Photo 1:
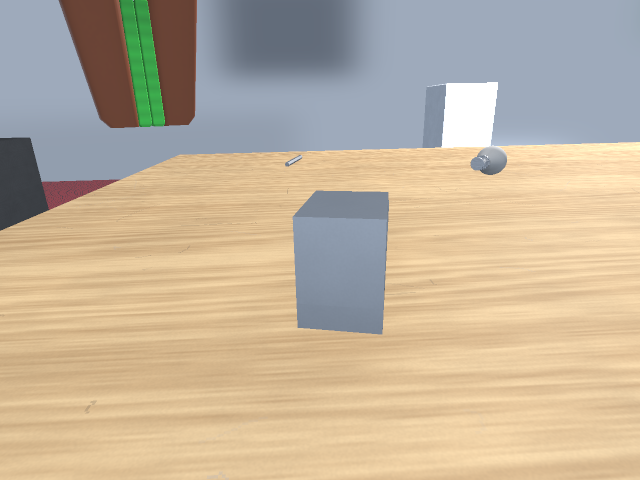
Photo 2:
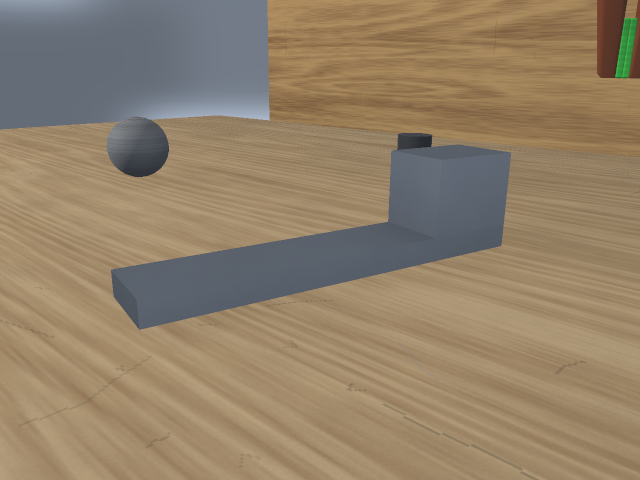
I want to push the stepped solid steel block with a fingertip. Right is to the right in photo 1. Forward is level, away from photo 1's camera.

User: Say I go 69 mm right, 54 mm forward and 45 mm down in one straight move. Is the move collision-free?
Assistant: No
